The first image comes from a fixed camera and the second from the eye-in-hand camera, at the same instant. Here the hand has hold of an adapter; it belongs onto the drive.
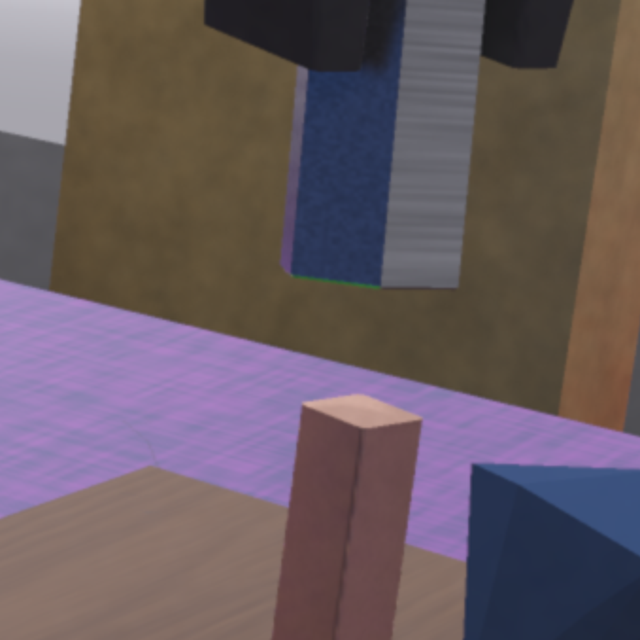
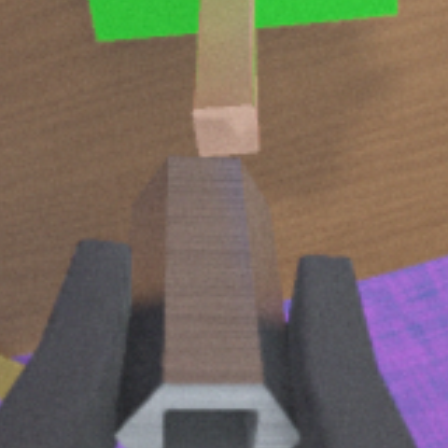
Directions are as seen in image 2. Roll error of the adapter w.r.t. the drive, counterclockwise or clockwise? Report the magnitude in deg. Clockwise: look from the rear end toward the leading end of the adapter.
Clockwise, 10°
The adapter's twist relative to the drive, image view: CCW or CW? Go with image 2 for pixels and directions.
CW
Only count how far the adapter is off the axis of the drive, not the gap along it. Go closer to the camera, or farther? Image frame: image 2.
Closer.
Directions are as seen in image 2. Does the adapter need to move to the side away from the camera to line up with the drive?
No
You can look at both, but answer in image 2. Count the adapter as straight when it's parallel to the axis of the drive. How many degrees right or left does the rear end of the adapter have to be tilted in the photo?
3° left.
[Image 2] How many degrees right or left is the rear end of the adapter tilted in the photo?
3° right.
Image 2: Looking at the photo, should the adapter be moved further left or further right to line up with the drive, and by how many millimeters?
Further right, 3.3 mm
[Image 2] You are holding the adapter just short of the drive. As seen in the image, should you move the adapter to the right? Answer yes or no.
Yes
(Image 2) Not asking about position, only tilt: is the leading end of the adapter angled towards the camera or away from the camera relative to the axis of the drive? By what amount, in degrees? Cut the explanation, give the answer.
Away, 7°
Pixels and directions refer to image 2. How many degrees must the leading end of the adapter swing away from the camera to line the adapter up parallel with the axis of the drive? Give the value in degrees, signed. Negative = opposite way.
-7
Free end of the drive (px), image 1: [362, 410]
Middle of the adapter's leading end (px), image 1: [367, 278]
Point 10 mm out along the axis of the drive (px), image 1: [374, 319]
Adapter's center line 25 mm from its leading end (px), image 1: [389, 36]
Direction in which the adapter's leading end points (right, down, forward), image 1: [-0.08, 0.99, 0.10]
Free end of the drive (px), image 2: [226, 131]
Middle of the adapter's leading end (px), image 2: [200, 205]
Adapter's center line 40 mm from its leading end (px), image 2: [208, 414]
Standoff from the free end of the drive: 15.1 mm
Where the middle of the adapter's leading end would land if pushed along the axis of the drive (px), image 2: [204, 140]
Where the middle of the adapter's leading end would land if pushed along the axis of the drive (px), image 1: [348, 418]
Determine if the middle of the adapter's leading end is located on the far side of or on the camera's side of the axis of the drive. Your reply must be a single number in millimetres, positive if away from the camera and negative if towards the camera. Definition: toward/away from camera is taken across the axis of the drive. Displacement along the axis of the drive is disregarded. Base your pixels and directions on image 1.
-3.6
